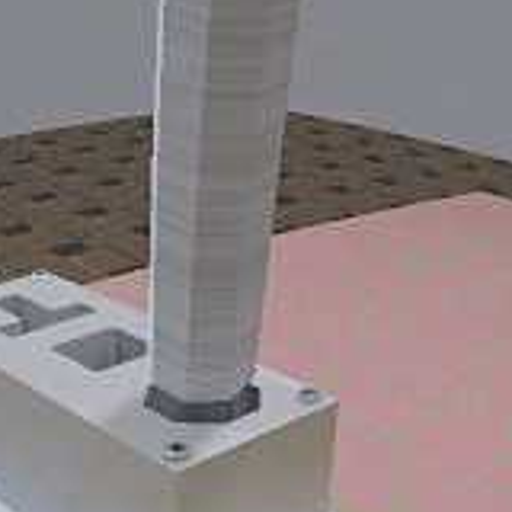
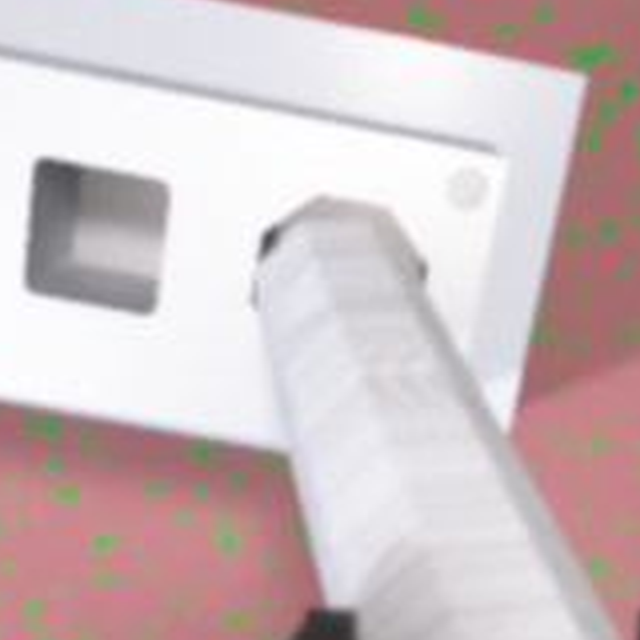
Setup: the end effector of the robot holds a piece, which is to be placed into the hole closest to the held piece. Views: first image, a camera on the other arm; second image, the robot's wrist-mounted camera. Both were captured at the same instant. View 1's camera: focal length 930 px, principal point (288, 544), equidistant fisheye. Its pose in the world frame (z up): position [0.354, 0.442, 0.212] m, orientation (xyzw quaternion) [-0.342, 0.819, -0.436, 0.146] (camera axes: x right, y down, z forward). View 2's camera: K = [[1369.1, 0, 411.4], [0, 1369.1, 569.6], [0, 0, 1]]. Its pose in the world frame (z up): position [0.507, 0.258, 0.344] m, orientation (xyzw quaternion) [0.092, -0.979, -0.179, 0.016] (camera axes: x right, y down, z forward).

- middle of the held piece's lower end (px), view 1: (201, 366)
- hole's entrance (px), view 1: (203, 396)
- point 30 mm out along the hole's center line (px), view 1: (205, 286)
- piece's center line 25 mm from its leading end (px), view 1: (206, 286)
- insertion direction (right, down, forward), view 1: [-0.06, 0.81, 0.58]
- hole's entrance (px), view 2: (338, 284)
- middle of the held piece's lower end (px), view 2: (333, 295)
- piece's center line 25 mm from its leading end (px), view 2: (357, 354)
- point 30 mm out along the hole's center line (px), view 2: (328, 315)
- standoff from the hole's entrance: 8.5 mm
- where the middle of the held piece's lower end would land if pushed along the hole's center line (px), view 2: (336, 287)
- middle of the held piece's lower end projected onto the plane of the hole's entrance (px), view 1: (200, 396)
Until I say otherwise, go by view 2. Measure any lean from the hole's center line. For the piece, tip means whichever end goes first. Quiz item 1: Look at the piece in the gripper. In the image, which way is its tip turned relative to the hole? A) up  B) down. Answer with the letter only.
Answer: A
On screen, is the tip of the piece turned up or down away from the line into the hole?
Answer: up
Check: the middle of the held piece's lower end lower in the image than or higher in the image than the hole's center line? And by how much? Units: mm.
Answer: 0.4 mm lower
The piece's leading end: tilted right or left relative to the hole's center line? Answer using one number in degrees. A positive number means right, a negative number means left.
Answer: -11.0
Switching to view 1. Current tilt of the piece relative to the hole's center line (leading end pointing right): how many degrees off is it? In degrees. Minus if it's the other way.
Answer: -1.9
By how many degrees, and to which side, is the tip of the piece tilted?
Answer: 1.9° to the left
